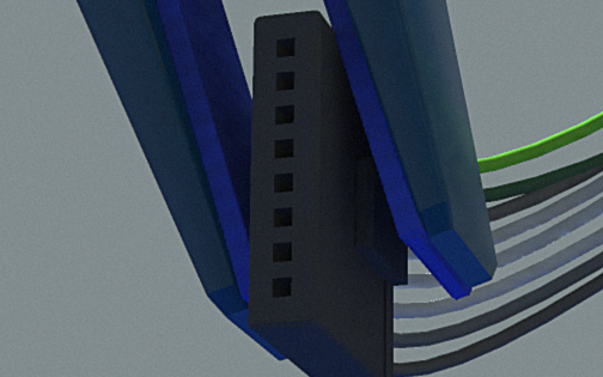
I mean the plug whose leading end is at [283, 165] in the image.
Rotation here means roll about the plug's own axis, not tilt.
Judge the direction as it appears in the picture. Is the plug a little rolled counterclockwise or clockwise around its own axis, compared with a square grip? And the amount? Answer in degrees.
clockwise, 17.3°

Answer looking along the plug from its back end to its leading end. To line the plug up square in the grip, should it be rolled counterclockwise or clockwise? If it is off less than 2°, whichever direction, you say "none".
clockwise

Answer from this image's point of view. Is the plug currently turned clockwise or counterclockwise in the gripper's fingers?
clockwise

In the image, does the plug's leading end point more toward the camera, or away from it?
toward

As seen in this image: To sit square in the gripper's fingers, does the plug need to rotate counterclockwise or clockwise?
counterclockwise
